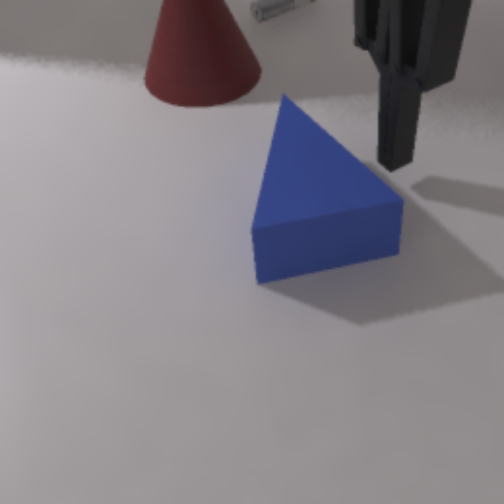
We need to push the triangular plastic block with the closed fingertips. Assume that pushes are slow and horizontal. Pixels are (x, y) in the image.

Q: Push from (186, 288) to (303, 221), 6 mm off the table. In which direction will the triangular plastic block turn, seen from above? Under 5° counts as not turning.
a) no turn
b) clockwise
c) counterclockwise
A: c
